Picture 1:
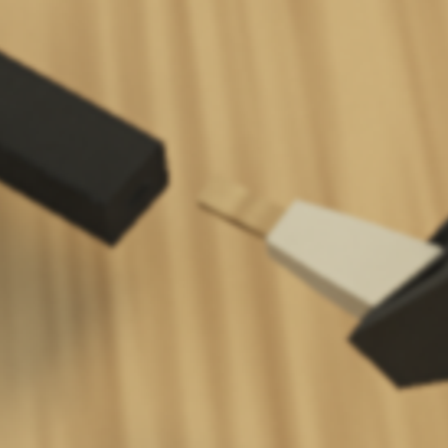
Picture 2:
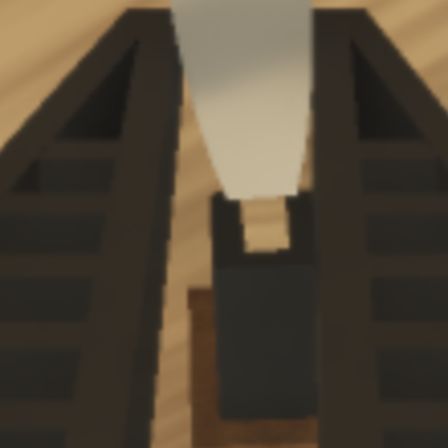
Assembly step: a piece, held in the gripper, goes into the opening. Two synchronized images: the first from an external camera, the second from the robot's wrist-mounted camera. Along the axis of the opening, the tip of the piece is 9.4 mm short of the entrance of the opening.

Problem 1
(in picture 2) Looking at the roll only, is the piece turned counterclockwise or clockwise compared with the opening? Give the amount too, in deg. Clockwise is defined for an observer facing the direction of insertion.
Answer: Hard to tell from this view: probably between 21° clockwise and 8° counterclockwise. I'd look again from closer, or from another side.
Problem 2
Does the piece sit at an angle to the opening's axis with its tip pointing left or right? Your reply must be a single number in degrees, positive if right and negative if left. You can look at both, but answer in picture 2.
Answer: +3
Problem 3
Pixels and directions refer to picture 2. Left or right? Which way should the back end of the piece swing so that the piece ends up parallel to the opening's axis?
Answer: right
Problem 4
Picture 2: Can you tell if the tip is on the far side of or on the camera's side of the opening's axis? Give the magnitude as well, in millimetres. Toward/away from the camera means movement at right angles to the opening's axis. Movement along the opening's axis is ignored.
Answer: camera's side, 8 mm
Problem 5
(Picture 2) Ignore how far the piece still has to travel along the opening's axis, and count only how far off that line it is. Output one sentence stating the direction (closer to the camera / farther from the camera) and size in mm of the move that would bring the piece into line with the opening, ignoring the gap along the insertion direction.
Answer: Move it 8 mm farther from the camera.
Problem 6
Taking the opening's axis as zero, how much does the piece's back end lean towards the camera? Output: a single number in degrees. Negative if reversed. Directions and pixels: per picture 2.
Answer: 0
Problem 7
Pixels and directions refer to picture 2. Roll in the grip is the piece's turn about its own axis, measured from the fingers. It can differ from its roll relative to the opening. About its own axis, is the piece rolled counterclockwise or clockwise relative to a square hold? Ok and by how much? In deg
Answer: Can't tell exactly from this view: probably between 20° clockwise and 9° counterclockwise. I'd look again from closer, or from another side.
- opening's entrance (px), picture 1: (138, 195)
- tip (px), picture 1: (206, 190)
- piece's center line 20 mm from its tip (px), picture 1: (375, 275)
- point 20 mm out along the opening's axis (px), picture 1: (293, 283)
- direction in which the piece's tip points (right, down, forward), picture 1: [-0.85, -0.39, 0.34]
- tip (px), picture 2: (267, 243)
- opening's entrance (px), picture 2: (268, 227)
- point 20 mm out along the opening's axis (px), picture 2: (266, 94)
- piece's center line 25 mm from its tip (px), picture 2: (248, 63)
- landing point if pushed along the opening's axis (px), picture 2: (268, 301)
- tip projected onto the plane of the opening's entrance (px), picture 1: (132, 148)
